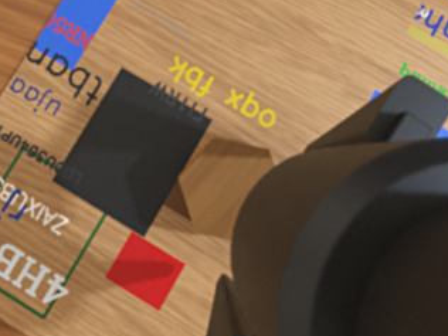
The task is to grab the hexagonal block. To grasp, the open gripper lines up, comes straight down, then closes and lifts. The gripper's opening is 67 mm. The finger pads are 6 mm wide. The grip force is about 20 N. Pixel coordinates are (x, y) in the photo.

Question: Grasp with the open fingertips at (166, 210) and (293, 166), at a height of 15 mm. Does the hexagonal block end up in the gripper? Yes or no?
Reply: Yes
